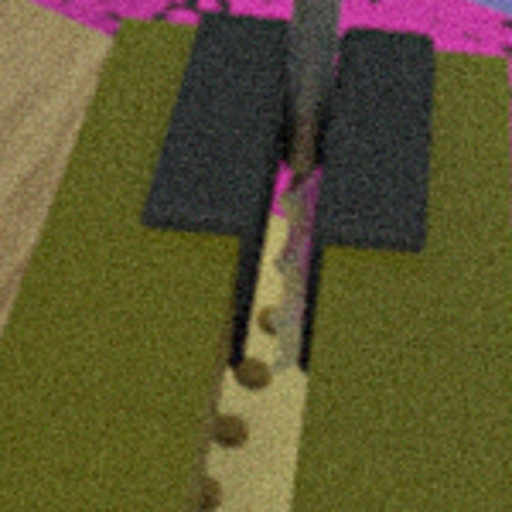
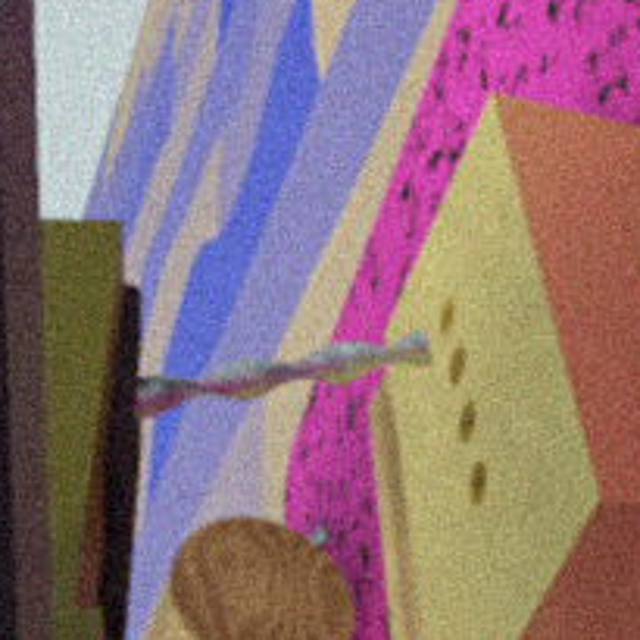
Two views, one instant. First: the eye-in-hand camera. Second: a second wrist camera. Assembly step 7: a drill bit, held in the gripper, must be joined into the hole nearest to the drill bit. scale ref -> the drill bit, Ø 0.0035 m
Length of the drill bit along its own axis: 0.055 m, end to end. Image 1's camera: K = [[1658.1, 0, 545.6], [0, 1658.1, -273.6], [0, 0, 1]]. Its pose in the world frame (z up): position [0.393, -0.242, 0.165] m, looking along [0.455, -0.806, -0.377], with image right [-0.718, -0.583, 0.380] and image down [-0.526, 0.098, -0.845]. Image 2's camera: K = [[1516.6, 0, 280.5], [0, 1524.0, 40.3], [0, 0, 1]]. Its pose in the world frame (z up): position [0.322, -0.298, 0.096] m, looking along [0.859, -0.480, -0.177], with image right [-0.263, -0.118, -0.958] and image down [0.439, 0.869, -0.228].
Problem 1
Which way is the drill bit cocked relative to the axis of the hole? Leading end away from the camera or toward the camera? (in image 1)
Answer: away
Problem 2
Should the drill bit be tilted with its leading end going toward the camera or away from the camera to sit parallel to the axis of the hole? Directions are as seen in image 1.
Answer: toward
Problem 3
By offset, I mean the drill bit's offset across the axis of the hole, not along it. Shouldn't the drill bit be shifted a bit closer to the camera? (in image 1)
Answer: No
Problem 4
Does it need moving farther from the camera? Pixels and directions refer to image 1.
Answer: Yes.
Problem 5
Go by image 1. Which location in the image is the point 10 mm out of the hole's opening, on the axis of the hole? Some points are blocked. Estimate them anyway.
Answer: [288, 293]
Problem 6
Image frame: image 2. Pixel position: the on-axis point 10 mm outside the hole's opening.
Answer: [353, 344]
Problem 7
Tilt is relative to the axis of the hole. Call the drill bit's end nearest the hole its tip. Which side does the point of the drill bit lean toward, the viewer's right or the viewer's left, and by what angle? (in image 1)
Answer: The viewer's right, 10.3°
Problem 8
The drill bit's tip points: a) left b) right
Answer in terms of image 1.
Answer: b
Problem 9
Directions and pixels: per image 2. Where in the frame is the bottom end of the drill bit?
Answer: [427, 348]
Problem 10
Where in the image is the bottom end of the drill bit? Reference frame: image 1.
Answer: [285, 361]
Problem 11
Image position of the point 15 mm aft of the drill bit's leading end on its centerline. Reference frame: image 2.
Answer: [269, 375]
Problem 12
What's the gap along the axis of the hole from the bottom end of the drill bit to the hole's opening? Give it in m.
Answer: 0.004 m
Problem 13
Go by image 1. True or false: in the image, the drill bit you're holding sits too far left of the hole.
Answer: False
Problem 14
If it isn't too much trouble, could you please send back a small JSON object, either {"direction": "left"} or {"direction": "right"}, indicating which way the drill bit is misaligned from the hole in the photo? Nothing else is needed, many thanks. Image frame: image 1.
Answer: {"direction": "right"}
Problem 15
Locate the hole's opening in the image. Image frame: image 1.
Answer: [252, 373]
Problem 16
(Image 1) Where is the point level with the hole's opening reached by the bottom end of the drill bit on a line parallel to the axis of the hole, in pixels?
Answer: [271, 391]
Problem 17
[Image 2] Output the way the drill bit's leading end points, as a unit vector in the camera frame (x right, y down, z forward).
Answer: [0.94, -0.09, 0.32]
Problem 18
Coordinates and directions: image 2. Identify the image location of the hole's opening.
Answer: [457, 366]
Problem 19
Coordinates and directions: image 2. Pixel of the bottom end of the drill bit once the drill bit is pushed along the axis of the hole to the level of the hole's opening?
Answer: [466, 356]
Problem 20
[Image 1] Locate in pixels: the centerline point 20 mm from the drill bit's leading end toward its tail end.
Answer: [296, 231]
